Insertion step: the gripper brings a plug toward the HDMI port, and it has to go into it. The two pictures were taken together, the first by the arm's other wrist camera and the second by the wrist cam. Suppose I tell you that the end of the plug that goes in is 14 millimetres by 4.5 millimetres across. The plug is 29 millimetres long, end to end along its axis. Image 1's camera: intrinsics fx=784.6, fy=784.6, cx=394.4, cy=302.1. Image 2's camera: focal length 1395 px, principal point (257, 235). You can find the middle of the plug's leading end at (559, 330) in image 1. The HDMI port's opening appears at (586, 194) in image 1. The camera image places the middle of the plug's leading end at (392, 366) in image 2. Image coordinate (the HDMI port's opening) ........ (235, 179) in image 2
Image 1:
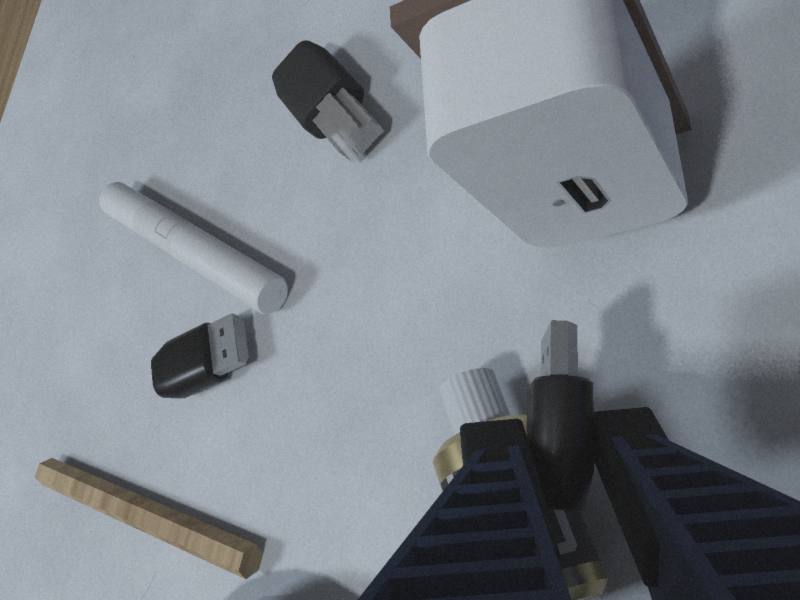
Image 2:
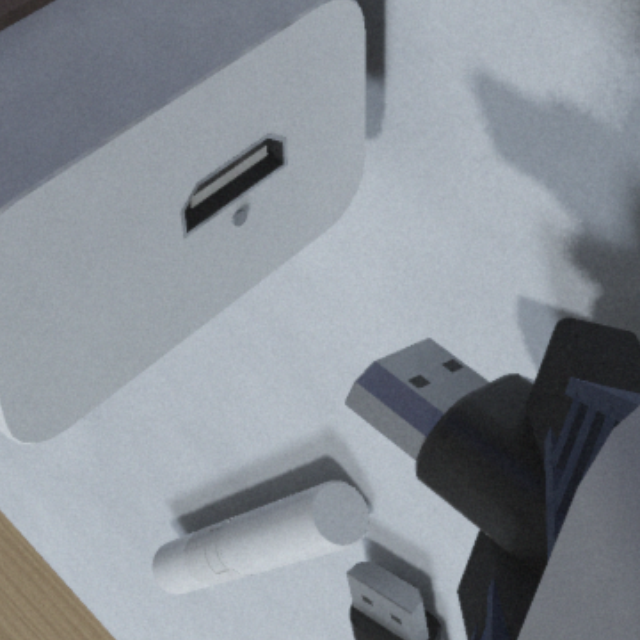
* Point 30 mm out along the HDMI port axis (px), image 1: (609, 357)
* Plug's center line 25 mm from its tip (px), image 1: (558, 484)
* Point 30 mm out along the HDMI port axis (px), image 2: (463, 319)
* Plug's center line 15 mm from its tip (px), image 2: (517, 461)
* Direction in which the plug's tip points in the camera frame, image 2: [-0.72, -0.54, 0.45]
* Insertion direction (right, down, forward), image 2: [-0.71, -0.45, 0.53]
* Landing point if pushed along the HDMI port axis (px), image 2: (210, 246)
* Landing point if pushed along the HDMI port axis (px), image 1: (543, 194)
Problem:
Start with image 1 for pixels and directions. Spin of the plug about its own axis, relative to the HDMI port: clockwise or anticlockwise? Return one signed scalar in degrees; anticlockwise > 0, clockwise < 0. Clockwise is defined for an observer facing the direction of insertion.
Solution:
-27
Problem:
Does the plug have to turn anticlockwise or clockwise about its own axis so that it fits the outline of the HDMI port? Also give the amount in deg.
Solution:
Anticlockwise, 27°
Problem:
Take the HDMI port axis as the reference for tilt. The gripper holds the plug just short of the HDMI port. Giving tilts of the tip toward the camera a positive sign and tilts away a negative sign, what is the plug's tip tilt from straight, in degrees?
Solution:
+2°
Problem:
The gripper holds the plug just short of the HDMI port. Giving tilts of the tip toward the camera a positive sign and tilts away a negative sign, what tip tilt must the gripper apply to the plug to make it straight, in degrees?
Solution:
-2°
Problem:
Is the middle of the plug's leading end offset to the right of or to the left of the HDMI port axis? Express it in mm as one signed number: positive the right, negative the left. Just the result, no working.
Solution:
-7.5
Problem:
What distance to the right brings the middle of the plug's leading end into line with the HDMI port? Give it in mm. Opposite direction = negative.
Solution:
7.5
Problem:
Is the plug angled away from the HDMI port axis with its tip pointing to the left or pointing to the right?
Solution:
Right
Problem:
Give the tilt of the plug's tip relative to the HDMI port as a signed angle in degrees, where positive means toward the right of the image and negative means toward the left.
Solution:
+7°
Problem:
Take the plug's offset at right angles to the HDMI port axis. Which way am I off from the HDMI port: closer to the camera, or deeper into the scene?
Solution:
Closer to the camera.
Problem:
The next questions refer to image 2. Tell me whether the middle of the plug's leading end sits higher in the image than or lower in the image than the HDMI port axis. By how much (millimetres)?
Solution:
Lower, 7.3 mm
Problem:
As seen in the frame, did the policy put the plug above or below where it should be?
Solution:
Below
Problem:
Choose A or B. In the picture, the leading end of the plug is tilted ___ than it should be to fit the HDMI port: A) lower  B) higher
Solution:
B
